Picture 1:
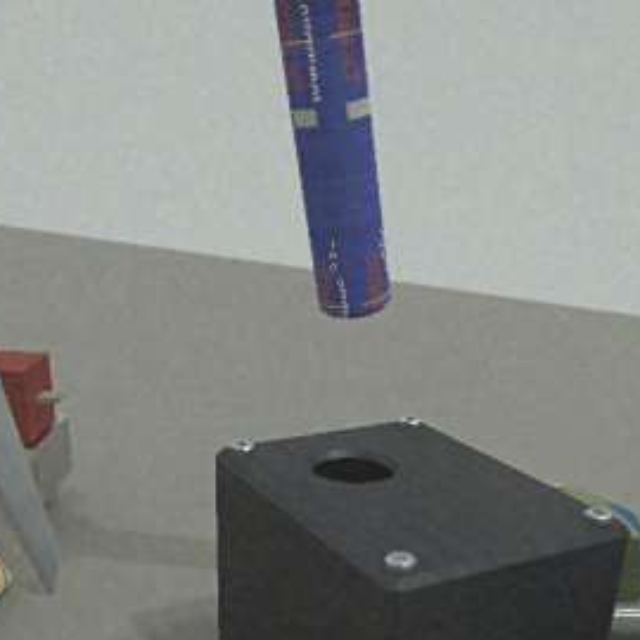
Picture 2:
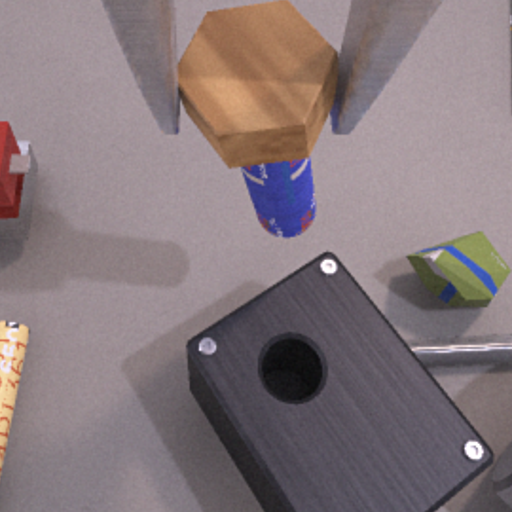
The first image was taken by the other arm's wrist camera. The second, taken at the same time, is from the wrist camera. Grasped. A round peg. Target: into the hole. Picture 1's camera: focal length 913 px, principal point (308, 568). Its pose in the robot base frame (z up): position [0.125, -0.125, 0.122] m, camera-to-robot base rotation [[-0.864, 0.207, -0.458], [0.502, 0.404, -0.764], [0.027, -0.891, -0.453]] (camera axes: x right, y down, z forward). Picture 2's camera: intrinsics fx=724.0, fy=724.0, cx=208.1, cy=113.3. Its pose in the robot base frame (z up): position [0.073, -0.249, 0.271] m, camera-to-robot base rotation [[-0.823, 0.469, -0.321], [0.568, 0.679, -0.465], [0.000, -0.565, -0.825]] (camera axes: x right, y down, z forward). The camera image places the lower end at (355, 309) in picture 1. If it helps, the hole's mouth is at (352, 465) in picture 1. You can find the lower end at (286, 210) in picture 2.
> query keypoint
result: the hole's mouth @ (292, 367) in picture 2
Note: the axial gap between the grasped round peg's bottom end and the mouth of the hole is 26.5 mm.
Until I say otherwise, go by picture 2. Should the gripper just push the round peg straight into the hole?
Not yet. Swing the round peg's upper end 7 degrees right and 10 degrees away from the camera, pivoting on its lower end. Move the round peg 13.0 mm right and 36.1 mm towards the camera. Then guide it straight in.
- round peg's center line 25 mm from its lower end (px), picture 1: (342, 203)
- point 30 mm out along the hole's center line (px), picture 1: (359, 328)
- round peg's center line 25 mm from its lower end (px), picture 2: (279, 179)
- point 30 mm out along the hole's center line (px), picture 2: (303, 335)
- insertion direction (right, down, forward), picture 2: [0.00, 0.57, 0.82]
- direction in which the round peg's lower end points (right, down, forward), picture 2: [0.17, 0.45, 0.88]
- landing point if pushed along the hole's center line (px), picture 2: (279, 247)
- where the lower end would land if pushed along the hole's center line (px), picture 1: (350, 413)
